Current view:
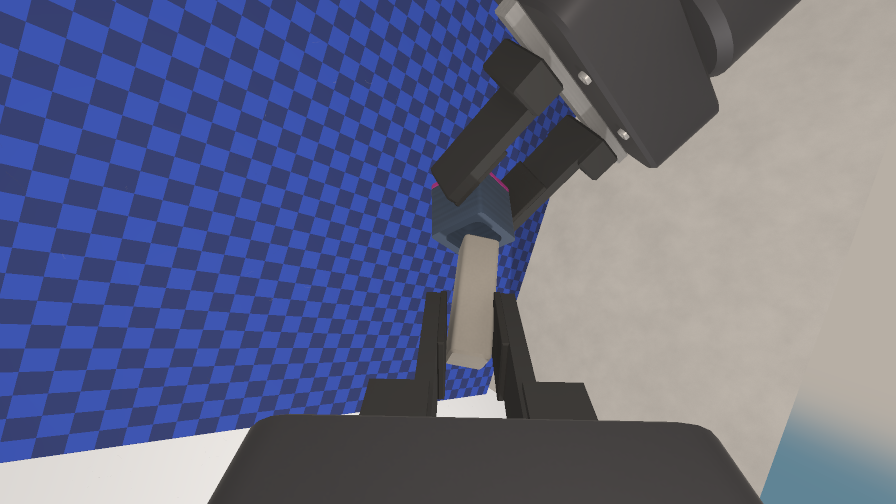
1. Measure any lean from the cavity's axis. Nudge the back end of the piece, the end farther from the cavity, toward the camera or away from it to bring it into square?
Away from it
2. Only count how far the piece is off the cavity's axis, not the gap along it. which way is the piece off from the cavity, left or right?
right
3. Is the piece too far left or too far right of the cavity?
right
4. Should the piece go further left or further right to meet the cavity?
left
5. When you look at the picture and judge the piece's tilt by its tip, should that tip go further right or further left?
The tip should go further left.
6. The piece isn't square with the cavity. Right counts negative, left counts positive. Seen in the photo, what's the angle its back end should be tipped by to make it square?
-8°
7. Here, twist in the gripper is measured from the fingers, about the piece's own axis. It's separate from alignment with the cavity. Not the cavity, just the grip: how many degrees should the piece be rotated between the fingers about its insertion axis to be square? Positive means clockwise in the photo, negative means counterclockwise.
-11°
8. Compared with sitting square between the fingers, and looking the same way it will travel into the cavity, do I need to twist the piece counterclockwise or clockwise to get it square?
counterclockwise
